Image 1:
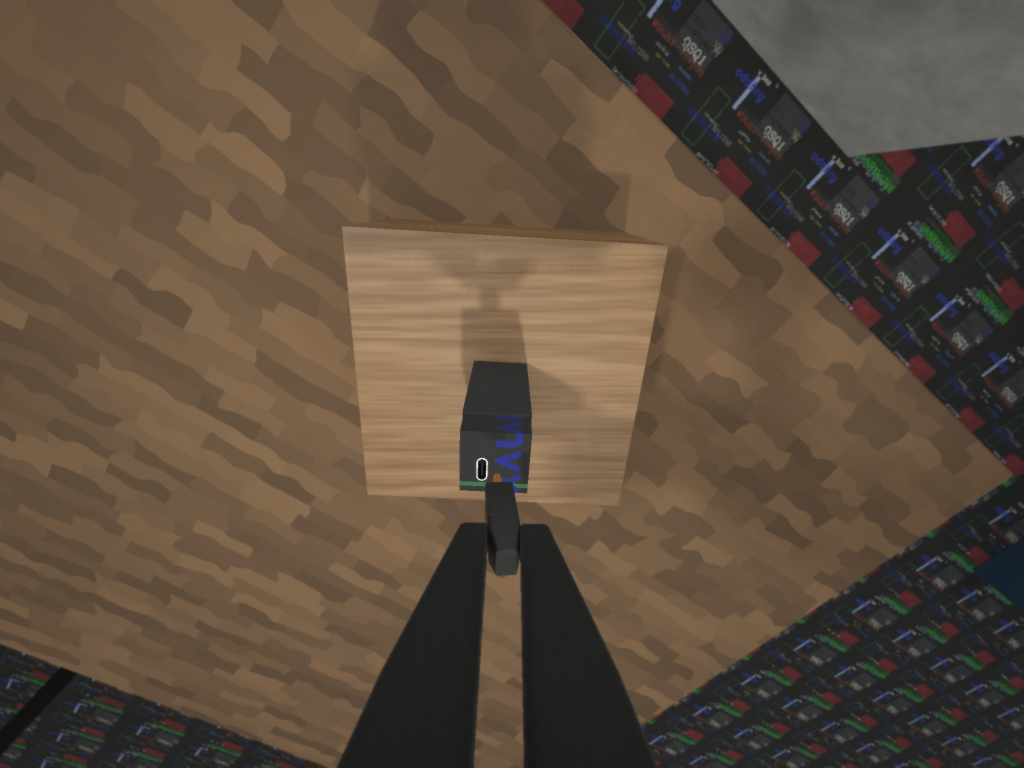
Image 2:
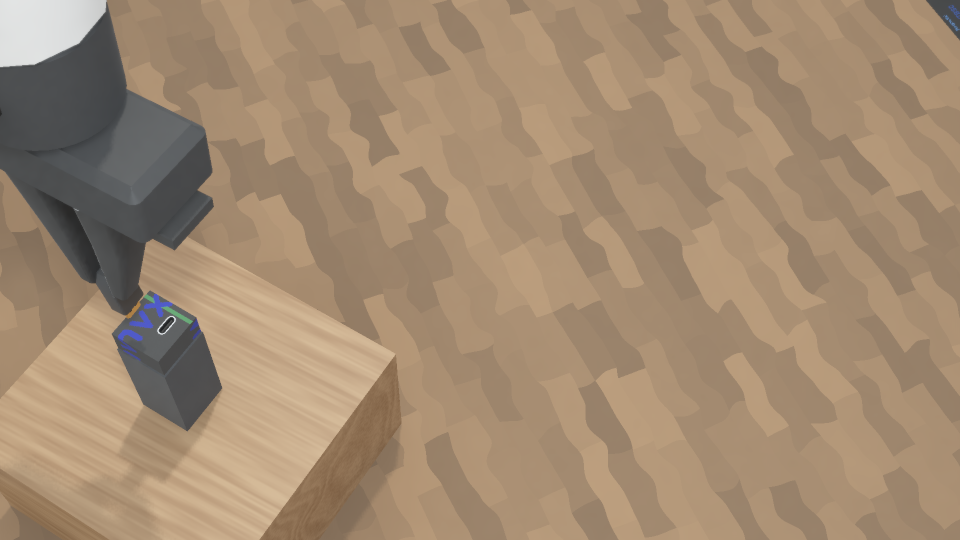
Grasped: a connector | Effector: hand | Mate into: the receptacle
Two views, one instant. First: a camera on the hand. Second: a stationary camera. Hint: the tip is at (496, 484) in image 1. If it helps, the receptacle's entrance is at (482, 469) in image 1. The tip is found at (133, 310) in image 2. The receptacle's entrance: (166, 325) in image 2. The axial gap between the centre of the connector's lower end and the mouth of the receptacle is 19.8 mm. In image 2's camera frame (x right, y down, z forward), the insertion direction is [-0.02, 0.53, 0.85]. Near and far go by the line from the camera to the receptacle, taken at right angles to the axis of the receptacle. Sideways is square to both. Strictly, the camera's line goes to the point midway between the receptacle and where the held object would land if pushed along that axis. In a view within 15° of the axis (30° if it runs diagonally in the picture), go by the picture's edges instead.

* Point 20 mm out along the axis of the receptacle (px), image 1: (478, 505)
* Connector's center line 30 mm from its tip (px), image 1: (505, 555)
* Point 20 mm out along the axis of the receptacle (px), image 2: (157, 301)
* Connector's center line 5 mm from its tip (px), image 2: (129, 304)
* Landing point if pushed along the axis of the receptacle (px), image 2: (143, 333)
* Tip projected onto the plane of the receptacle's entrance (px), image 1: (498, 450)
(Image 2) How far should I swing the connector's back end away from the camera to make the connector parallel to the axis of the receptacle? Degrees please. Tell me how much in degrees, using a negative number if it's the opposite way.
-4.0
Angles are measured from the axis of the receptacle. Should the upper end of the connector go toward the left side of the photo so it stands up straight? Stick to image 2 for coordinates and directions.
No
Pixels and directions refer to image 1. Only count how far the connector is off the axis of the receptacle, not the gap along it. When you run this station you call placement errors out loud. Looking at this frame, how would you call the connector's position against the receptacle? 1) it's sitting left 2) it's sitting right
2
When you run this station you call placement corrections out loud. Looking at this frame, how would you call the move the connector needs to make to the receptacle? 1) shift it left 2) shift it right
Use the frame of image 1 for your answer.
1
